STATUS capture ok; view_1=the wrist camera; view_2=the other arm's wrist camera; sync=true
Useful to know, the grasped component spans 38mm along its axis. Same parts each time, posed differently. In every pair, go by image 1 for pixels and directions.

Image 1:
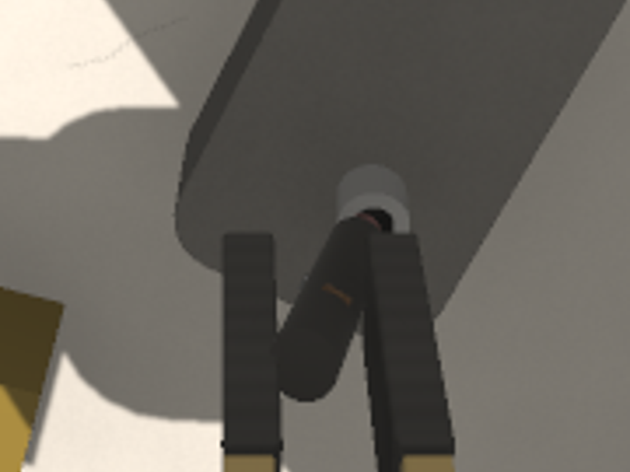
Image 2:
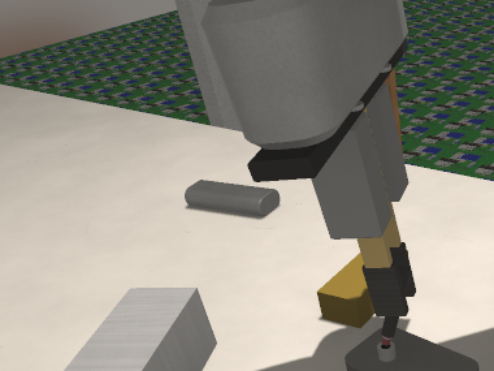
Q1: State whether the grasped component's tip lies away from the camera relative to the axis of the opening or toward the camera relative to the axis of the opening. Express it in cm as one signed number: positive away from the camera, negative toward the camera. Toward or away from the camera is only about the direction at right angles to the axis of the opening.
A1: 0.03

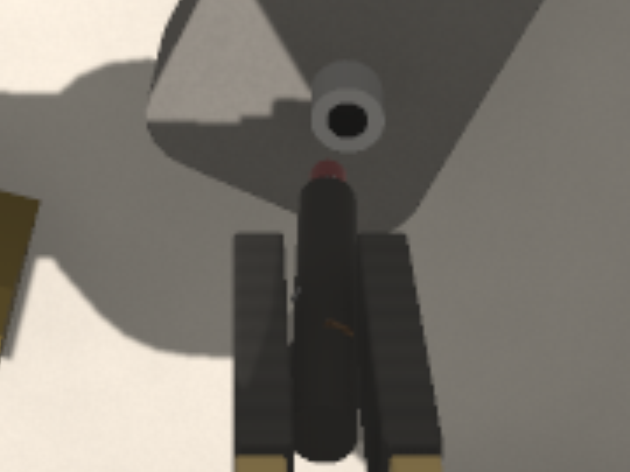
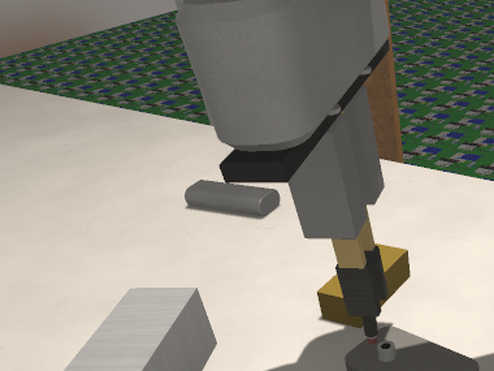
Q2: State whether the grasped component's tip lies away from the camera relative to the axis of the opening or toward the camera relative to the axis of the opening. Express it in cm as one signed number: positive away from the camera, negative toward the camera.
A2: 0.67

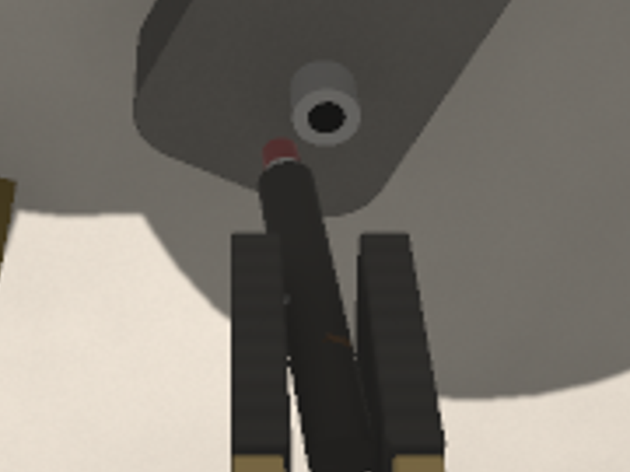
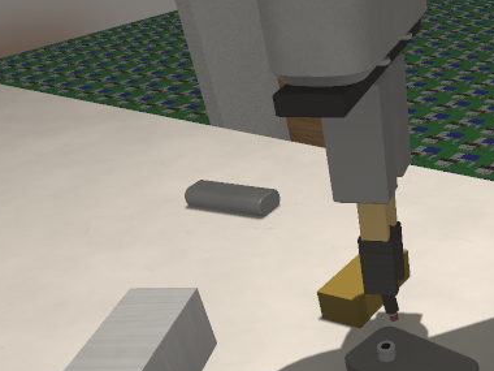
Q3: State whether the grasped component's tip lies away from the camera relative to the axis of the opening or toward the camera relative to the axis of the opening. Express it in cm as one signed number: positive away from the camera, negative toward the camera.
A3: -0.44

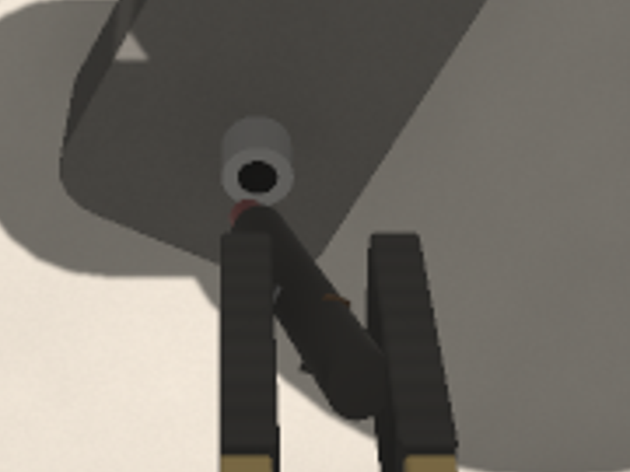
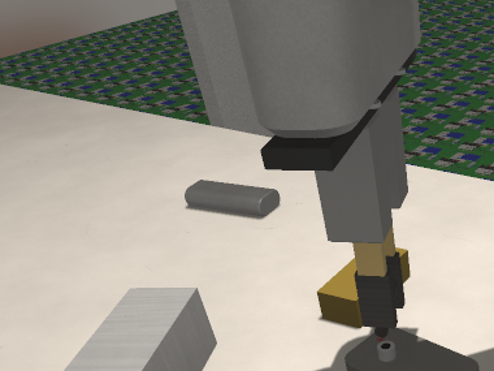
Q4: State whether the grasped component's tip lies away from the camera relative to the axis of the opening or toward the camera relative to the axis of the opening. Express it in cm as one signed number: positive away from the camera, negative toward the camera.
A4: 0.26
